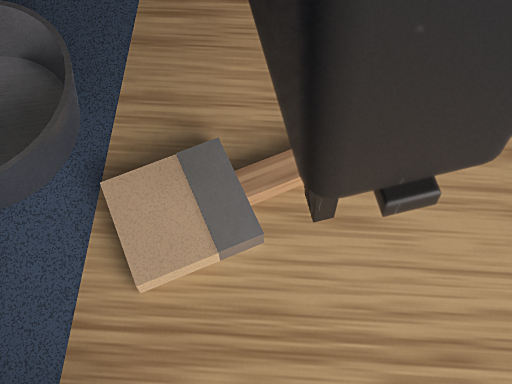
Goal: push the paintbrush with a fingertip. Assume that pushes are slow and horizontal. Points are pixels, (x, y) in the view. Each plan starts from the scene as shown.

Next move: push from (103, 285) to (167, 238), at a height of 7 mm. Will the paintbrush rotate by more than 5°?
No.

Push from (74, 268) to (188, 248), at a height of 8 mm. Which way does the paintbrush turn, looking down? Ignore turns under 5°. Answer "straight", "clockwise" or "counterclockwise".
counterclockwise

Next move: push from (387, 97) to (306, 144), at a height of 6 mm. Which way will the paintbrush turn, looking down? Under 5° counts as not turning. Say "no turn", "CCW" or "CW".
no turn

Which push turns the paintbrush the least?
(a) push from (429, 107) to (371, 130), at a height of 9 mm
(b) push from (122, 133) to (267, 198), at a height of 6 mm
(a)

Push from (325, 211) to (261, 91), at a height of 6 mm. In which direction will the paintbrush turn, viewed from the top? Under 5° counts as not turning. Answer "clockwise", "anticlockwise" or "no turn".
anticlockwise

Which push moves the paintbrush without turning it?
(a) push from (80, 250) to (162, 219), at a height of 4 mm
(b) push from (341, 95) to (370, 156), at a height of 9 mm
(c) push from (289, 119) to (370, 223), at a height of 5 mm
(a)
